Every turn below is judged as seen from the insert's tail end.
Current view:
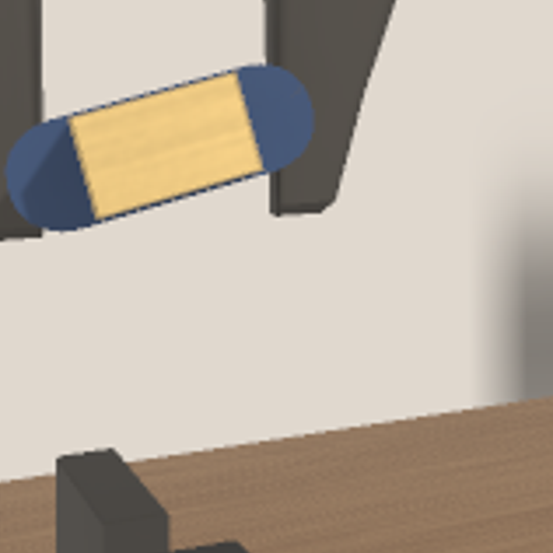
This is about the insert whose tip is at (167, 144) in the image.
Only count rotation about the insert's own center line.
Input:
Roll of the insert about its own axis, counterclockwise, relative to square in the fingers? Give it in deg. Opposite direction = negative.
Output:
-13
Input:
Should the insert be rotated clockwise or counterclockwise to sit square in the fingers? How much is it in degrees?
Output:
Counterclockwise, 13 degrees
